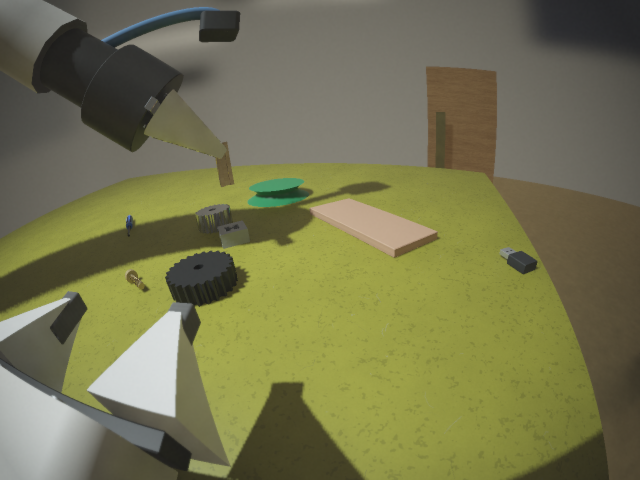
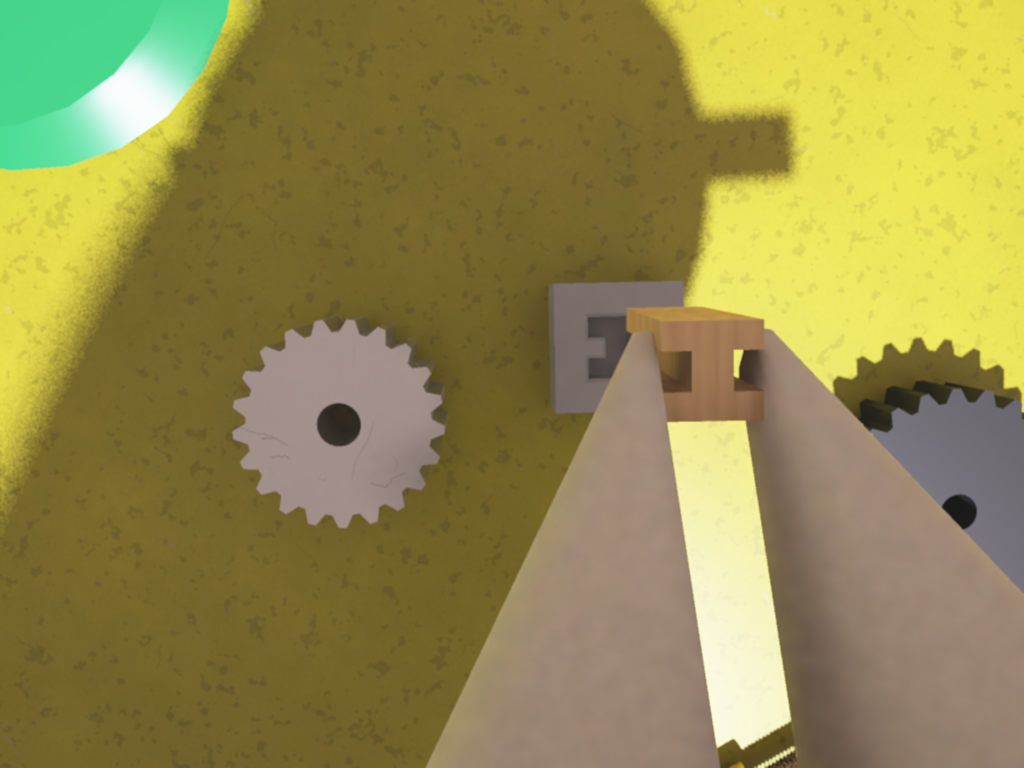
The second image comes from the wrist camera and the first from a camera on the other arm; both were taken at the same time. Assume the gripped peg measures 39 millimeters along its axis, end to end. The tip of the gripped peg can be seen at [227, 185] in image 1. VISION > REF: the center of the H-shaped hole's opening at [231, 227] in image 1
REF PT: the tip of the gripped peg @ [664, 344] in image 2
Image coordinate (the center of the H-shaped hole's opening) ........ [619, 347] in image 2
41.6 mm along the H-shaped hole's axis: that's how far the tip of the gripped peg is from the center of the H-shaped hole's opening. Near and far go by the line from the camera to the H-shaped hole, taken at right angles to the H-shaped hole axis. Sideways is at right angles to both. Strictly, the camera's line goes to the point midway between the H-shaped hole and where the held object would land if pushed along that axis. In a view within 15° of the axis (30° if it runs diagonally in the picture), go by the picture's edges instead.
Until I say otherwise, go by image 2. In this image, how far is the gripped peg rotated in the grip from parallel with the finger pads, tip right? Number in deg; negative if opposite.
0

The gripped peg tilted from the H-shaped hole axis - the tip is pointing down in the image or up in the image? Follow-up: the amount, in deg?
up, 1 degree

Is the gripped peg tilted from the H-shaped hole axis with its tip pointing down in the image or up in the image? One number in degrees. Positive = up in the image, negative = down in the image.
1

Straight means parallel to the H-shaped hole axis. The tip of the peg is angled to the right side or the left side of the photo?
It is angled to the right side.

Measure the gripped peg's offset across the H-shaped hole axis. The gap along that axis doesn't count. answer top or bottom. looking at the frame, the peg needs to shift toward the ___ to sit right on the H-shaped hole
bottom
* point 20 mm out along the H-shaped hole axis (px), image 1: [227, 207]
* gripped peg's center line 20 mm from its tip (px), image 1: [223, 163]
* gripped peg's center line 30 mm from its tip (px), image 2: [698, 363]
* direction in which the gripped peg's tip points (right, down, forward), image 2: [0.02, -0.12, 0.99]
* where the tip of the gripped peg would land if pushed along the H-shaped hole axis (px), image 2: [623, 331]
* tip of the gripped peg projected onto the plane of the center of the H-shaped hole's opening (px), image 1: [235, 226]

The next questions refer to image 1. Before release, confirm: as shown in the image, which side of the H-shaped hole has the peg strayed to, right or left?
Right
